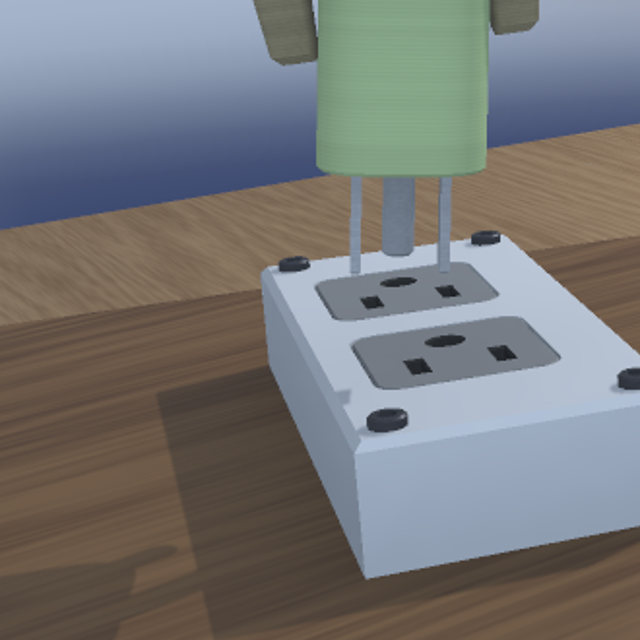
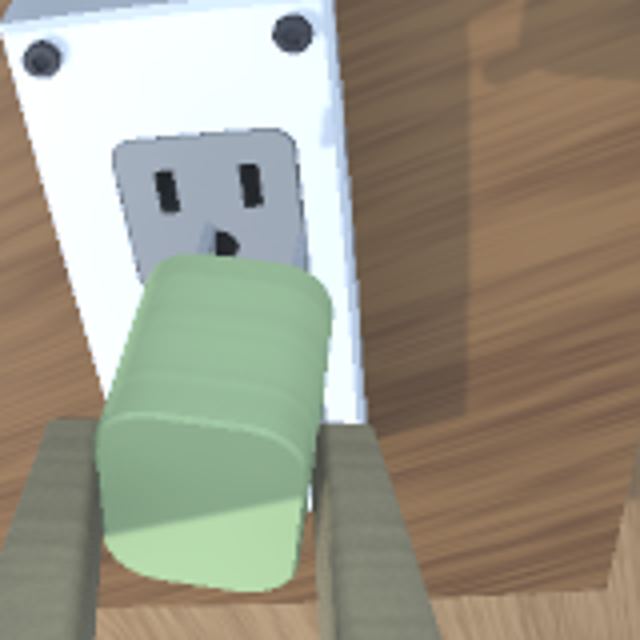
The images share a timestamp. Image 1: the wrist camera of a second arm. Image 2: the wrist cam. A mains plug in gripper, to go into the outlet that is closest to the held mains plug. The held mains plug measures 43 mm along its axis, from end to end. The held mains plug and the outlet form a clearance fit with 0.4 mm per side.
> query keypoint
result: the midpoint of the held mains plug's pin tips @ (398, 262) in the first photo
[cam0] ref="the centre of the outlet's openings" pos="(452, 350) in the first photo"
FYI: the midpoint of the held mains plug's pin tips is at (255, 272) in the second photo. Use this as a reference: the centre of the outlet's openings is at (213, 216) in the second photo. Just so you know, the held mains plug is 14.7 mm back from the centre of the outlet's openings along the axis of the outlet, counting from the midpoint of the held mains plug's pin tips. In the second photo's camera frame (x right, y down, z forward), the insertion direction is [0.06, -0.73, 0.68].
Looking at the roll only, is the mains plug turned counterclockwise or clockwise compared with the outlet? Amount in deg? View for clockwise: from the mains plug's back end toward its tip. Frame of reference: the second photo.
Clockwise, 9°
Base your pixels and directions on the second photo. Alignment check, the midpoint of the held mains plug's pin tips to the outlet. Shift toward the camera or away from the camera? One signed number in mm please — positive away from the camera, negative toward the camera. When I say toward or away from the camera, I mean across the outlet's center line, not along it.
2
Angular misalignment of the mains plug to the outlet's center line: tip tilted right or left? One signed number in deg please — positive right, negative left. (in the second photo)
6
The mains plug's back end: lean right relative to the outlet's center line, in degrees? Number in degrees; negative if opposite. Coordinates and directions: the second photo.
-6
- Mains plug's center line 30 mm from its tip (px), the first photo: (402, 62)
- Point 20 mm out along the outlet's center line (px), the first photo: (442, 221)
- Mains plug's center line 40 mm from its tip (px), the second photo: (204, 490)
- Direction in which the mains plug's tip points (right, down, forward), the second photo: [0.16, -0.74, 0.65]
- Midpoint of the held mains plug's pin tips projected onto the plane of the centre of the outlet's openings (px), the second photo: (259, 212)
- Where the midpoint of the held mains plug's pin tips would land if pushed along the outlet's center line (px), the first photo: (406, 358)
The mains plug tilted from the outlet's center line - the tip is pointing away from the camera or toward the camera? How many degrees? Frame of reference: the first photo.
Toward, 1°
